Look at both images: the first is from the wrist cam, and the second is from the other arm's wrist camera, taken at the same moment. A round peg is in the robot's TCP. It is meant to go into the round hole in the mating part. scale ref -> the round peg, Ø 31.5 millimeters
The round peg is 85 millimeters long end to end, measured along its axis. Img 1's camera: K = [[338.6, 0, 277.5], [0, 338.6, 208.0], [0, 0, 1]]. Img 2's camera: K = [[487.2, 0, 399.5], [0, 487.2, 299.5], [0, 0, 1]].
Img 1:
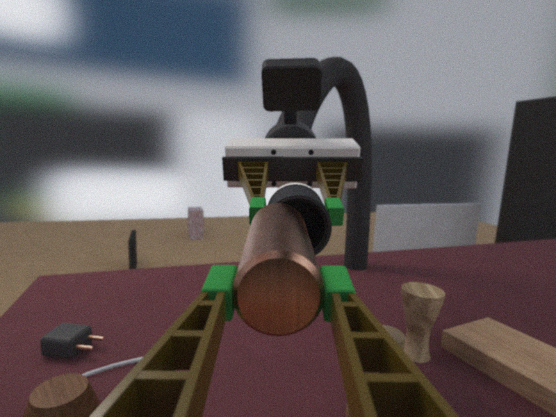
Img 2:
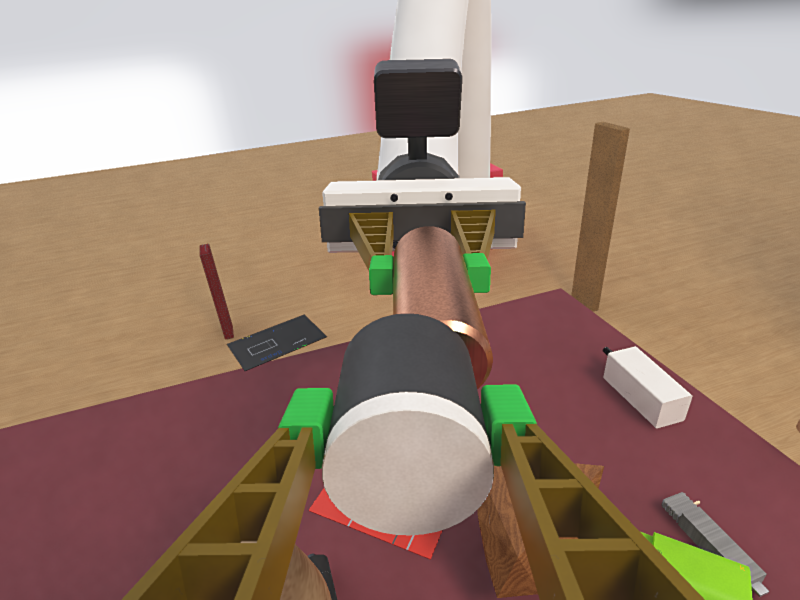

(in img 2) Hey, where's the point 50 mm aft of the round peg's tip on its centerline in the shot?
(432, 292)
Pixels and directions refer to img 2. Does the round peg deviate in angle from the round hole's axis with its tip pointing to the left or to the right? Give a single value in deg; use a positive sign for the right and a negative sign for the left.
+0.7
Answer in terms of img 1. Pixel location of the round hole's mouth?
(297, 228)
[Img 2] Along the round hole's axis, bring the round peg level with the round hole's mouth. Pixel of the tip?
(443, 368)
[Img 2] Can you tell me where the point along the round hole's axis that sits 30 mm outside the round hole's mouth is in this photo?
(406, 322)
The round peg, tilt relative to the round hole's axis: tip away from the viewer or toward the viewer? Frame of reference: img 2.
away
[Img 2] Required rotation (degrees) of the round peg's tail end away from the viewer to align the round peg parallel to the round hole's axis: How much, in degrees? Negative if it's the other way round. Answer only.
+1.9
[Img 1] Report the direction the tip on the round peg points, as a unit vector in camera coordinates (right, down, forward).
[0.00, -0.21, 0.98]
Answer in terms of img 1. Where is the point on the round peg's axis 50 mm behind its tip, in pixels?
(278, 259)
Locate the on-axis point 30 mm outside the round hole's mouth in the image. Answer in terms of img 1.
(300, 246)
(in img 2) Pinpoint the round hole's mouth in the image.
(406, 369)
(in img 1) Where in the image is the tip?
(278, 228)
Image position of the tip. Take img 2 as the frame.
(443, 367)
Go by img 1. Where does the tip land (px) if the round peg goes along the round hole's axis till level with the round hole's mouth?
(278, 228)
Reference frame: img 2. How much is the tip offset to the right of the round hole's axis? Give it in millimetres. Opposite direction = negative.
+11.3
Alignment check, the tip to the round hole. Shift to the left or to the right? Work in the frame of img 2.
left
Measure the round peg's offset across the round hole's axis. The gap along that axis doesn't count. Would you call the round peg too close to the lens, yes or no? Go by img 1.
Yes
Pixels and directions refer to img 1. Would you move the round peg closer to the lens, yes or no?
No
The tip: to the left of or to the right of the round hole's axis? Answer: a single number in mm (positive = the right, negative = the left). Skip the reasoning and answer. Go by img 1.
-11.3
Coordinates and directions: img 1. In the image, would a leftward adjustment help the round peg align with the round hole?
No
